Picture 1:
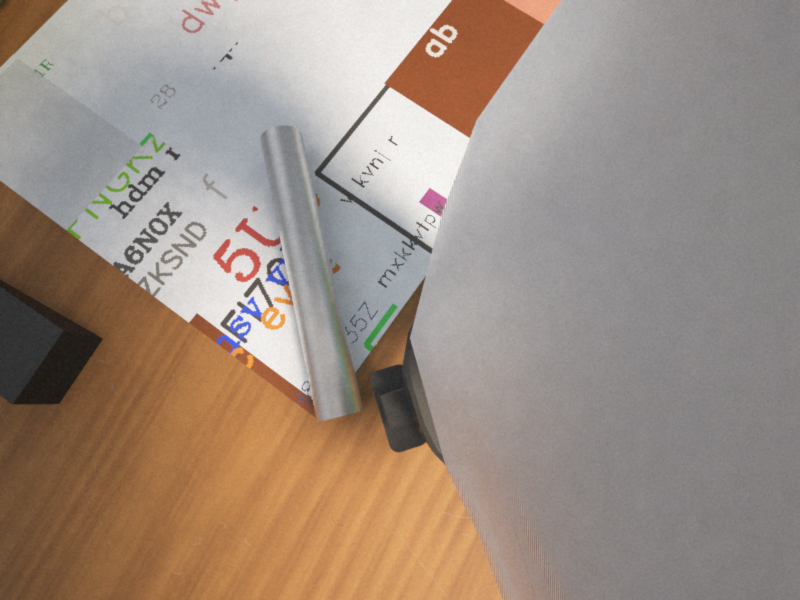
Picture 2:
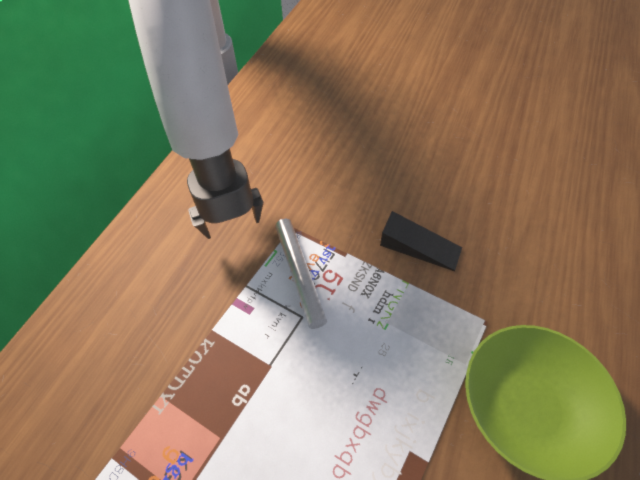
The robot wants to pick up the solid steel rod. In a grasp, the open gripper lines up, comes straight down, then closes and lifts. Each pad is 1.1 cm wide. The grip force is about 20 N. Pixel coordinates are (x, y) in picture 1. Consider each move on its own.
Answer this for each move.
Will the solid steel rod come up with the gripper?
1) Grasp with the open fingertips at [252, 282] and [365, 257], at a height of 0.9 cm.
Yes.
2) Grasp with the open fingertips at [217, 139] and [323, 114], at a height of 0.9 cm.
No.
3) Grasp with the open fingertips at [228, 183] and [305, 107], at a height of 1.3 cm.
No.
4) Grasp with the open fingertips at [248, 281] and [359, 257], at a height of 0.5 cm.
Yes.
